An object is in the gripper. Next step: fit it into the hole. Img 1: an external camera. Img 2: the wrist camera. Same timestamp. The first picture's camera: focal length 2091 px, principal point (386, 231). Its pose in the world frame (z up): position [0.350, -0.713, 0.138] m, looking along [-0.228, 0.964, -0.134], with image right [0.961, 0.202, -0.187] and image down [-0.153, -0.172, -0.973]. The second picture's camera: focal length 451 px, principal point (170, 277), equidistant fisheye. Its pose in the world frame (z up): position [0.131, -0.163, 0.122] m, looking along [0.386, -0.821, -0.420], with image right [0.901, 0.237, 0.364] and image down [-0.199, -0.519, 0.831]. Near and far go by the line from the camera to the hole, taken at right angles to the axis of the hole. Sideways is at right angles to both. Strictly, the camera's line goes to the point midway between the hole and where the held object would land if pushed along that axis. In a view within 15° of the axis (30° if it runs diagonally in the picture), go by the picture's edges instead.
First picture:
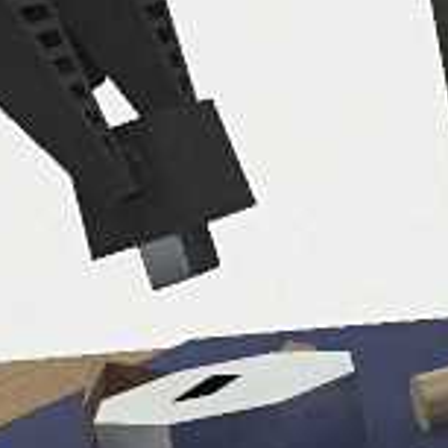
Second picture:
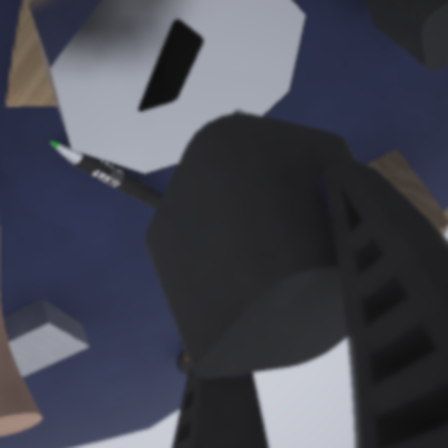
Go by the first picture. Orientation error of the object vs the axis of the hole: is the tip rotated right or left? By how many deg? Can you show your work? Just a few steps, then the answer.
Tip at (191, 277)
30 mm back along its center line: (152, 162)
If it were straight, that would be at (166, 159)
The difference has a component of 14.8 px left
At about 4.07 px/mm, that's 14.8 / 4.07 = 3.6 mm
Its tail end leans asin(3.6 / 30) = 7° that way, so its tip points right
Answer: 7 degrees right

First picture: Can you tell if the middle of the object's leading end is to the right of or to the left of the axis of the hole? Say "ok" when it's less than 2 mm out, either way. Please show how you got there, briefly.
Tip at (191, 277), hole at (209, 386)
Gap along the axis ≈ 28.8 mm
Pushed straight in, it lands at (214, 388)
Its miss has a component of 4.0 px right
Scale that way ≈ 4.0 px/mm
Offset = 4.0 / 4.0 = 1.0 mm
Answer: ok

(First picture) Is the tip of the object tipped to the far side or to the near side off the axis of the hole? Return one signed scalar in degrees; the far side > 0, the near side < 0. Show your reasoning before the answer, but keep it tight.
If it were straight, the object would be seen about 82° from end-on
It's seen about 88° from end-on
Its tail end leans 88 - 82 = 6° to the far side, so its tip points to the near side
Answer: -6

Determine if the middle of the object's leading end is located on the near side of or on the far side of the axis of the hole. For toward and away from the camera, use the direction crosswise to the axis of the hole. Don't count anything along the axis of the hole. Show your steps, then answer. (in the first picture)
The first picture: tip at (191, 277), hole at (209, 386)
The second picture: tip at (228, 159), hole at (172, 69)
Let g be the gap along the axis, d the offset away from the first picture's camera, and s the offset to the right in the first picture
s ≈ 1.0 mm
In the first picture it looks 27.5 mm out along the axis: 0.98 g + 0.19 d = 27.5
In the second picture it looks 22.3 mm out along the axis: 0.67 g - 0.69 d + 0.28 s = 22.3
Solving: g = 28.8 mm, d = -3.9 mm
Answer: Near side
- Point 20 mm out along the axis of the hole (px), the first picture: (193, 309)
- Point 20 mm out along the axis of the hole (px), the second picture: (206, 120)
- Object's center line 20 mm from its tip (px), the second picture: (261, 231)
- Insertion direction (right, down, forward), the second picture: [-0.36, -0.83, 0.42]
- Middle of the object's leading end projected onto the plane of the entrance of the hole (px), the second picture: (177, 80)
